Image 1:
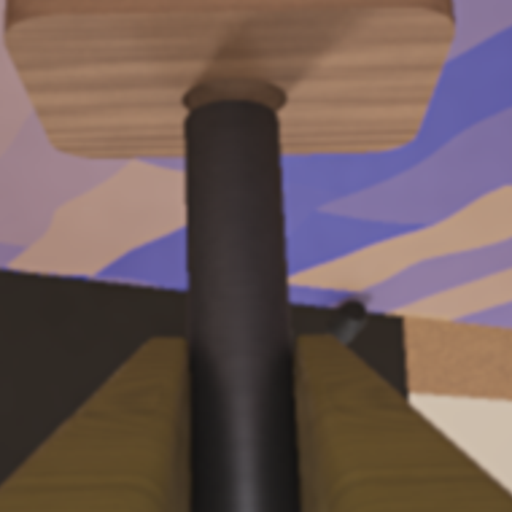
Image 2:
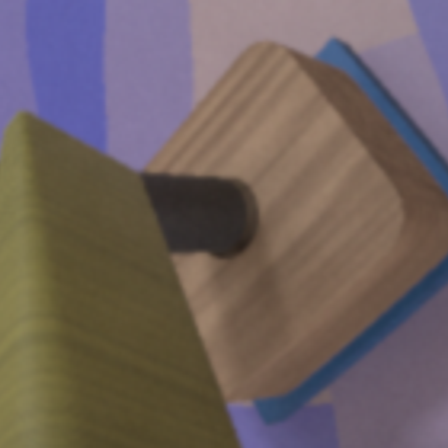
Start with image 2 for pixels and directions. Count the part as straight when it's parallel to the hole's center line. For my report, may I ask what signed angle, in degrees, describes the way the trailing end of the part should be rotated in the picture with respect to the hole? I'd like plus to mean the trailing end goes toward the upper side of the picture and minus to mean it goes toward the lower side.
+4°
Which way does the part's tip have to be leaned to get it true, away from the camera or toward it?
Toward
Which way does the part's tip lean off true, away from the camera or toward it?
Away
